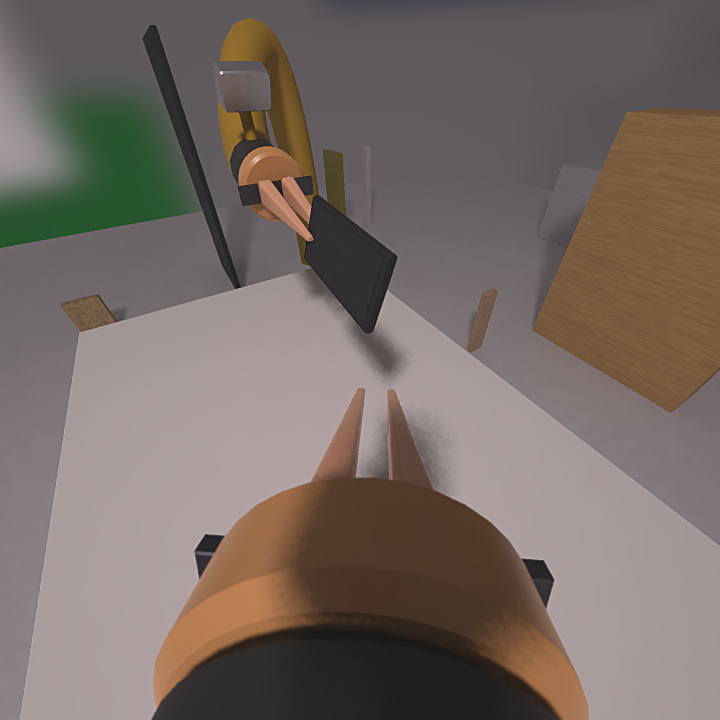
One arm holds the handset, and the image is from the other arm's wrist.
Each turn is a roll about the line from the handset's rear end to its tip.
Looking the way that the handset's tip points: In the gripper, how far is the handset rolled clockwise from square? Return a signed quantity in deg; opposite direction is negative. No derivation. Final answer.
-17
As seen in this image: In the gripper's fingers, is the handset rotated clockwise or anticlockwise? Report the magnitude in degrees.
17° clockwise
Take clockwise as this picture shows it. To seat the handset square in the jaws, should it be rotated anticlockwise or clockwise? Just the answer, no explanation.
anticlockwise
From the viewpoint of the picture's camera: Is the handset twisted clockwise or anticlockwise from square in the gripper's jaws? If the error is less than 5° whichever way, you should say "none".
clockwise
